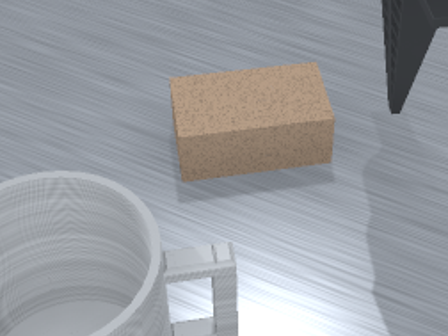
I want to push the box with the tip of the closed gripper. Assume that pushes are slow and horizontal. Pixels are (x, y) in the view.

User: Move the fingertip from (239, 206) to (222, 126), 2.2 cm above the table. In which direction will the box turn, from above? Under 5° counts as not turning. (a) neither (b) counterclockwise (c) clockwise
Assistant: c
